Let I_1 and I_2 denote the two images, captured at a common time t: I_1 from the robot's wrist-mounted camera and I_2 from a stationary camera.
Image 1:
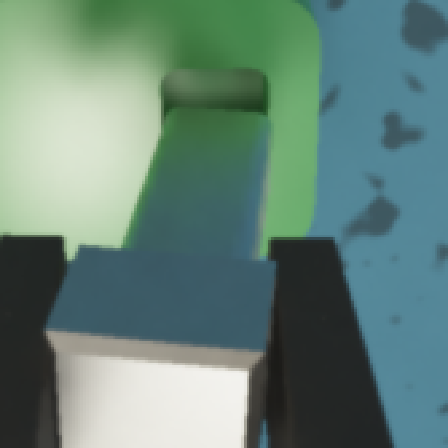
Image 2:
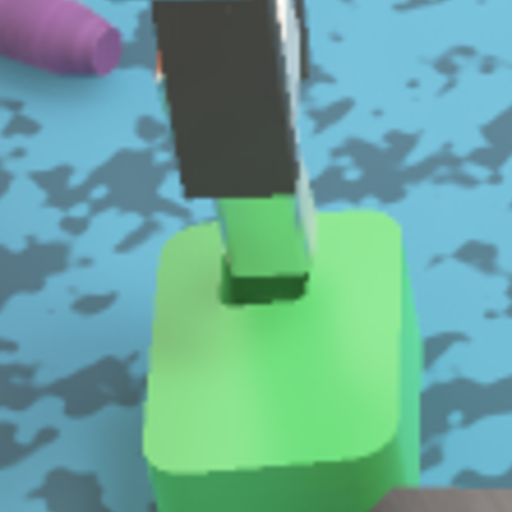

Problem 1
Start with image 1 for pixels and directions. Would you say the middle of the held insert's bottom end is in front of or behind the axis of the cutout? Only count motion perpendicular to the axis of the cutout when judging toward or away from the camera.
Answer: behind

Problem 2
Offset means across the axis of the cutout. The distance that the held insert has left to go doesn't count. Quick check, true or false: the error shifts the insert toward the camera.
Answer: False

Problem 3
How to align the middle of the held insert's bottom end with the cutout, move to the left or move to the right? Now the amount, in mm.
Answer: 0 mm

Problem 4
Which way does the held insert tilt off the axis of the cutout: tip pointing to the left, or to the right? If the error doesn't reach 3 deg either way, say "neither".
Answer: right

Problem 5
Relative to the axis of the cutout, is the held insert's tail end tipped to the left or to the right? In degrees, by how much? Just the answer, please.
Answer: 8 deg left

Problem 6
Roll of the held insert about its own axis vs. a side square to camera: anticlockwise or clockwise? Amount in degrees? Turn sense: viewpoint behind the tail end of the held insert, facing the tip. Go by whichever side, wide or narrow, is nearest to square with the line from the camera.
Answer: 10 deg anticlockwise
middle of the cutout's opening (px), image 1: (214, 118)
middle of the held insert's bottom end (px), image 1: (217, 157)
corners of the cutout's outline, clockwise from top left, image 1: (159, 70), (269, 68), (267, 163), (162, 165)
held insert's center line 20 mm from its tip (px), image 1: (191, 267)
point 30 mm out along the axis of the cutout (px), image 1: (225, 282)
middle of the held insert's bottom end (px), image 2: (273, 242)
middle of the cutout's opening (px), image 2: (264, 274)
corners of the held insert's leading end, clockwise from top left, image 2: (233, 212), (317, 207), (313, 273), (228, 278)
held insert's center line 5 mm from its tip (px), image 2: (267, 217)
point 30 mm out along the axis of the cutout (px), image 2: (226, 94)
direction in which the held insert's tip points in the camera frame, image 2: [0.08, 0.62, 0.78]
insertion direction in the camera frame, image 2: [0.09, 0.73, 0.68]
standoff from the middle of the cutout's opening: 5 mm
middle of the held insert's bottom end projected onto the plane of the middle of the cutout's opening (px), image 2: (279, 272)
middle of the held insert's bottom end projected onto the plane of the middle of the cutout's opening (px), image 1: (216, 134)

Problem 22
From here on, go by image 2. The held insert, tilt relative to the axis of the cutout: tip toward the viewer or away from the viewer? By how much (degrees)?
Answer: 8 deg away

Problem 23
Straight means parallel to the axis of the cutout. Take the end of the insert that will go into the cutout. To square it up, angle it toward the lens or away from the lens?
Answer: Toward the lens
